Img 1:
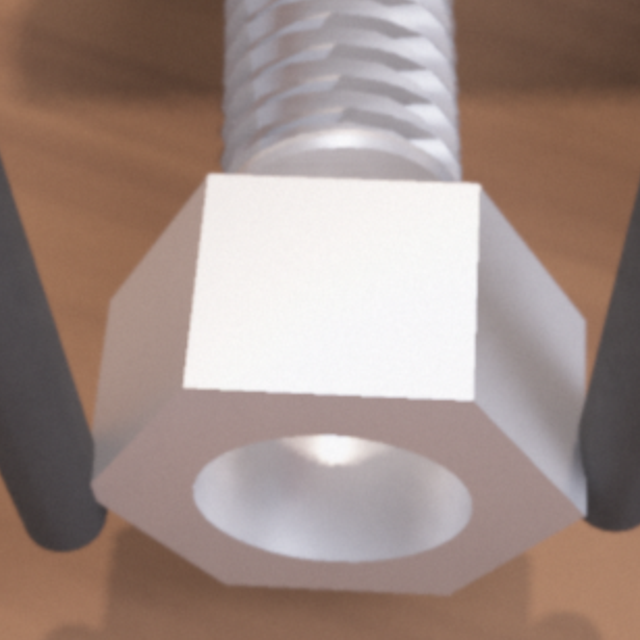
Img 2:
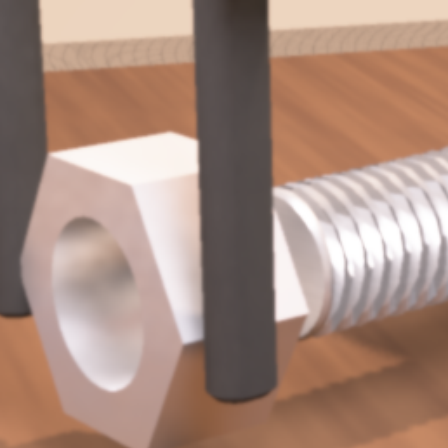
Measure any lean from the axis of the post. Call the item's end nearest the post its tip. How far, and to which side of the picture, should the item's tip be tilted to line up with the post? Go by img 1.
4° to the left

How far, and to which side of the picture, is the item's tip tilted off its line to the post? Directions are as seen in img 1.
4° to the right

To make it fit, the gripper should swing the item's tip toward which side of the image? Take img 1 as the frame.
Left

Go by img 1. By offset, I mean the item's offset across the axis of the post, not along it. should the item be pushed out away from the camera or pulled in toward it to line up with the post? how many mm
pushed out away from the camera, 0.9 mm

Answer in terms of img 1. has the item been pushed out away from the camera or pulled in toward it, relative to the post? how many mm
pulled in toward the camera, 0.9 mm
